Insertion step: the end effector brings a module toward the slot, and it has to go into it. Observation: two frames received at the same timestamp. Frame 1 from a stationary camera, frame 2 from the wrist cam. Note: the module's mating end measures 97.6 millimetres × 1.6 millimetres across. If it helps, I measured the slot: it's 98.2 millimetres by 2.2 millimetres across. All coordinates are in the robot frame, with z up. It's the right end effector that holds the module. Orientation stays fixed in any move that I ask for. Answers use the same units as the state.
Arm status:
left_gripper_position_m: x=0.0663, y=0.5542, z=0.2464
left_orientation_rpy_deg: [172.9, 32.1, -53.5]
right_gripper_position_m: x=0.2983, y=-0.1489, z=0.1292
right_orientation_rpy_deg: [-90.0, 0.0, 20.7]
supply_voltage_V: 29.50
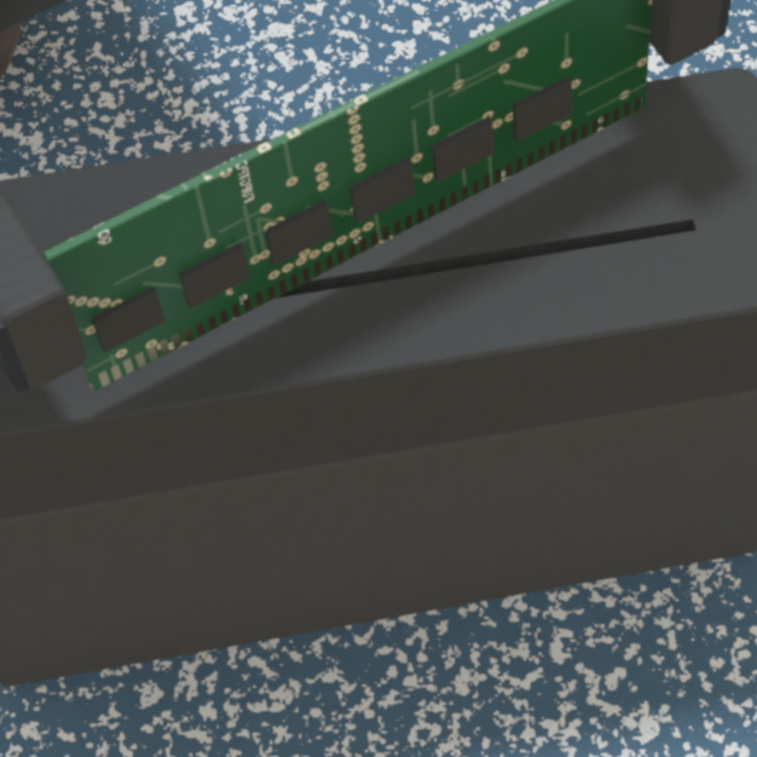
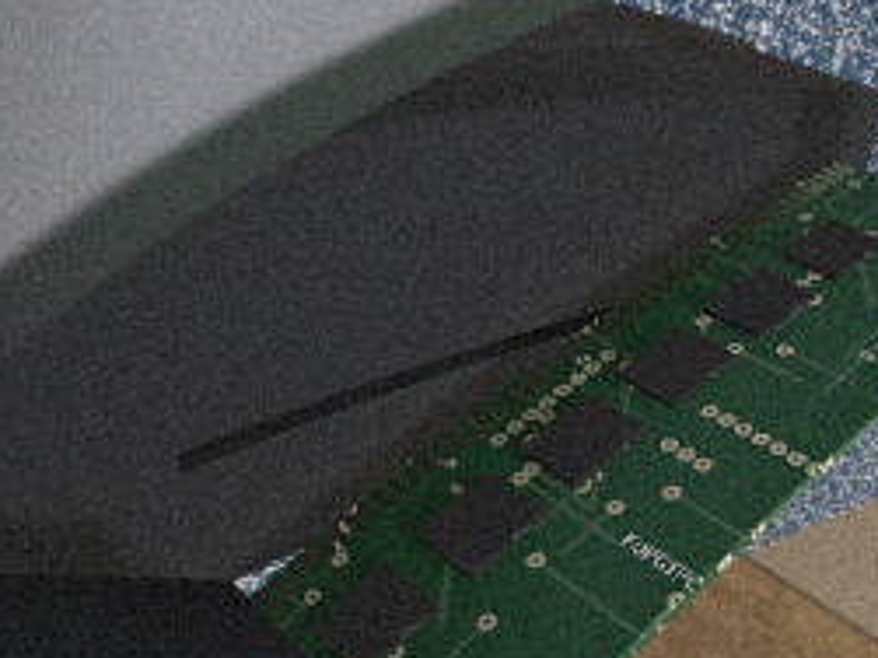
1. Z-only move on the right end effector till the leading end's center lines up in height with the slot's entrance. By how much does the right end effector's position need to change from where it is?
x=0.0000, y=0.0000, z=-0.0062
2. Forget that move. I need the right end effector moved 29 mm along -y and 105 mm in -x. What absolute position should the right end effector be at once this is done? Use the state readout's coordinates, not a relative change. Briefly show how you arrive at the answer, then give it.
Now at x=0.2983, y=-0.1489, z=0.1292
Move by x=-0.1050, y=-0.0290, z=0.0000
x: 0.2983 - 0.1050 = 0.1933
y: -0.1489 - 0.0290 = -0.1779
z: 0.1292 + 0.0000 = 0.1292
So: x=0.1933, y=-0.1779, z=0.1292
